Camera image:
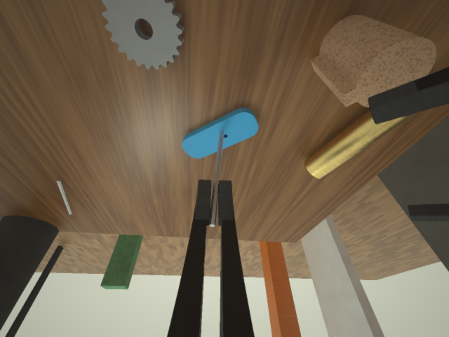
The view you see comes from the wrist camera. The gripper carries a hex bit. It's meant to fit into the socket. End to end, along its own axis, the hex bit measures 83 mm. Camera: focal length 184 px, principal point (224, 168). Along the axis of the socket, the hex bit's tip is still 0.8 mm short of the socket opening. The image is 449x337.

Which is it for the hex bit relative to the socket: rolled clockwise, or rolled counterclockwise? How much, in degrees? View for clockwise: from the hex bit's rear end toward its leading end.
Hard to tell from this view: probably between 71° clockwise and 3° clockwise. I'd look again from closer, or from another side.

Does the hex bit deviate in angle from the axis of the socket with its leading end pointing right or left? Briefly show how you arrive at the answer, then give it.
Leading end at (221, 131)
50 mm back along its center line: (217, 177)
If it were straight, that would be at (222, 178)
The difference has a component of 4.9 px left
At about 1.56 px/mm, that's 4.9 / 1.56 = 3.1 mm
Its rear end leans asin(3.1 / 50) = 4° that way, so its leading end points right
Answer: right

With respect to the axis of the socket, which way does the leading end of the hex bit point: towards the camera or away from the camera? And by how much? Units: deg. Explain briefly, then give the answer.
If it were straight, the hex bit would be seen about 37° from end-on
It's seen about 36° from end-on
Its rear end leans 37 - 36 = 1° towards the camera, so its leading end points away from the camera
Answer: 1° away

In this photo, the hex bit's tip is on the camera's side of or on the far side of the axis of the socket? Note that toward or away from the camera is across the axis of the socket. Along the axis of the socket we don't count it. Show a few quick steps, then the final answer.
Leading end at (221, 131), socket at (225, 136)
Gap along the axis ≈ 0.8 mm
Pushed straight in, it lands at (221, 130)
Its miss has a component of 5.4 px towards the camera
Scale that way ≈ 0.97 px/mm
Offset = 5.4 / 0.97 = 5.6 mm
Answer: camera's side

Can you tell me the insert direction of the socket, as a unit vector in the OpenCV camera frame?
[-0.01, -0.74, 0.67]
